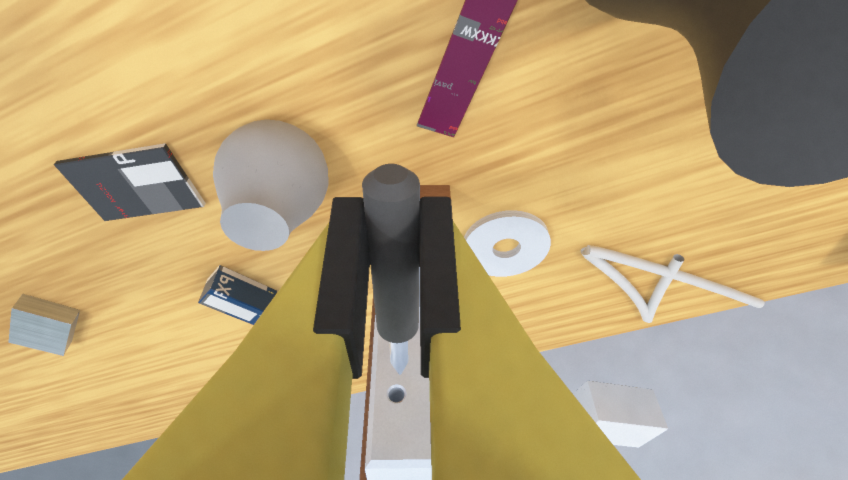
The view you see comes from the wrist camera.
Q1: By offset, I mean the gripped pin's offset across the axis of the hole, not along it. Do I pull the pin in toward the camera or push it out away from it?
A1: Push it out away from the camera, 6.5 mm.

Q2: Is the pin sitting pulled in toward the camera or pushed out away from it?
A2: Pulled in toward the camera, 6.5 mm.

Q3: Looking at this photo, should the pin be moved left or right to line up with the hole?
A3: It should be moved left.
